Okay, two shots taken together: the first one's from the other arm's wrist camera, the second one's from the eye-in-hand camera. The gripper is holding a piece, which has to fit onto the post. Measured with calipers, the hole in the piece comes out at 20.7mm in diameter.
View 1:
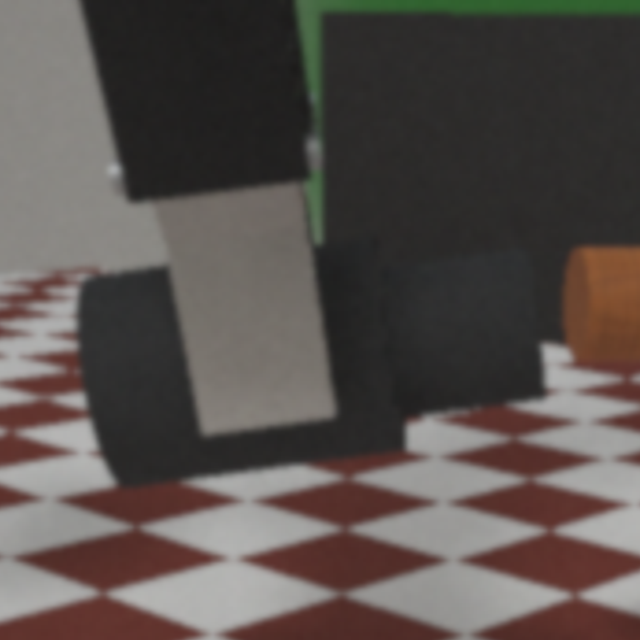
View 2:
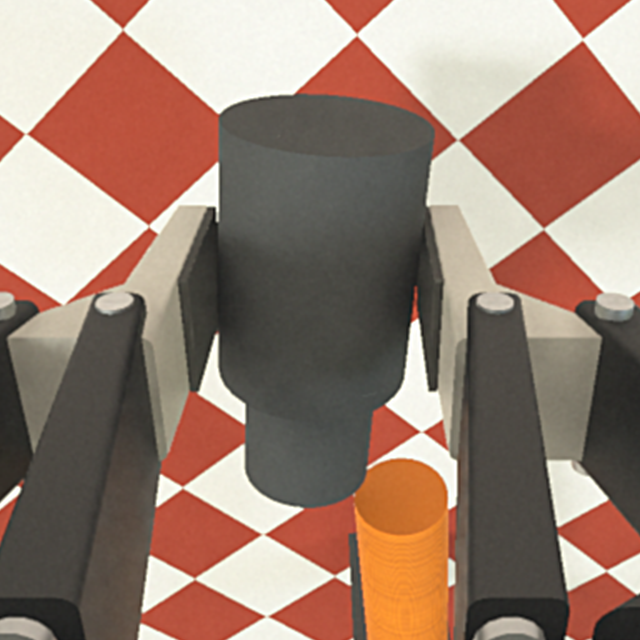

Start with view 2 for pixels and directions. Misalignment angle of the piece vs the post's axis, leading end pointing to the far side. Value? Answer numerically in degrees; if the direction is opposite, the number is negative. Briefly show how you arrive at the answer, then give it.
If it were straight, the piece would be seen about 41° from end-on
It's seen about 50° from end-on
Its tail end leans 50 - 41 = 9° to the far side, so its leading end points to the near side
Answer: -9
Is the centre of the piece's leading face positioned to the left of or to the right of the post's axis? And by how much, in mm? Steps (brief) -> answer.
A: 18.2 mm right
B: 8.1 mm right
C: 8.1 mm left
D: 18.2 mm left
Leading end at (306, 465), post at (401, 494)
Gap along the axis ≈ 10.5 mm
Pushed straight on, it lands at (311, 499)
Its miss has a component of 89.9 px left
Scale that way ≈ 4.95 px/mm
Offset = 89.9 / 4.95 = 18.2 mm
Answer: D
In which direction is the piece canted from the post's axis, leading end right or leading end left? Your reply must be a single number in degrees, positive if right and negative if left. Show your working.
Leading end at (306, 465)
50 mm back along its center line: (320, 231)
If it were straight, that would be at (275, 256)
The difference has a component of 45.9 px right
At about 6.13 px/mm, that's 45.9 / 6.13 = 7.5 mm
Its tail end leans asin(7.5 / 50) = 9° that way, so its leading end points left
Answer: -9
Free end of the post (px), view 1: (576, 304)
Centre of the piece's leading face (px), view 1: (537, 324)
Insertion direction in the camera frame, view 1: [0.98, -0.03, 0.18]
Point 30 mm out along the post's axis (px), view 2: (396, 388)
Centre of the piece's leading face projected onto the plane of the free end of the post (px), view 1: (601, 324)
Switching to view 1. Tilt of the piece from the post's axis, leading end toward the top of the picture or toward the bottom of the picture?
Up
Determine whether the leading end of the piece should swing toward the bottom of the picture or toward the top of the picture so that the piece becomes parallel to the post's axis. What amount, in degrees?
Down, 8 deg
